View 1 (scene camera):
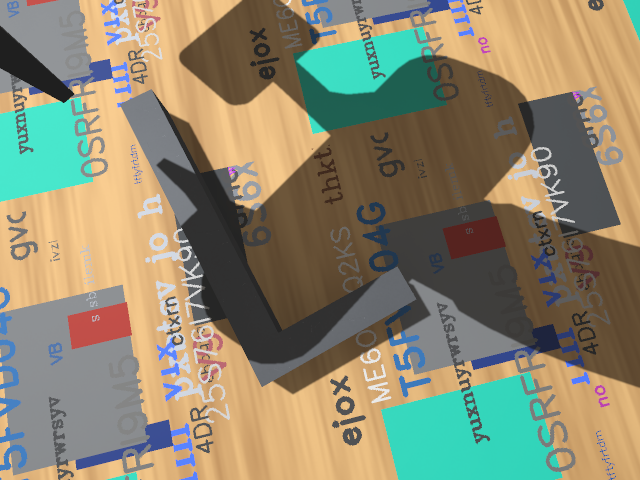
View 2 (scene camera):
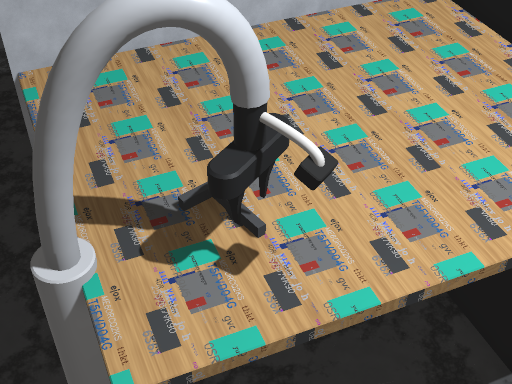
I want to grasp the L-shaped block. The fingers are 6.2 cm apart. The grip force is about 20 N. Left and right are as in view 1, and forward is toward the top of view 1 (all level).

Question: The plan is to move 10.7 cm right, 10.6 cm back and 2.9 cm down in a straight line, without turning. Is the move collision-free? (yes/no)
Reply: yes
